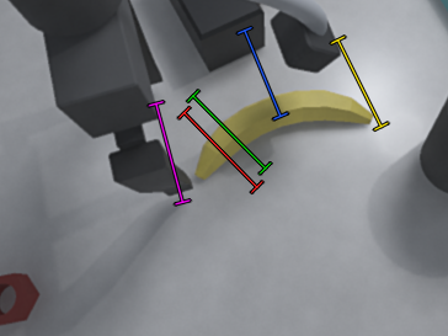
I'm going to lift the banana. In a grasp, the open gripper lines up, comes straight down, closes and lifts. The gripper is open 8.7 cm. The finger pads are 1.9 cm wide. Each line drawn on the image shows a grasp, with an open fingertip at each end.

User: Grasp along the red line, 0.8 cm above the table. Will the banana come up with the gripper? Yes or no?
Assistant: Yes
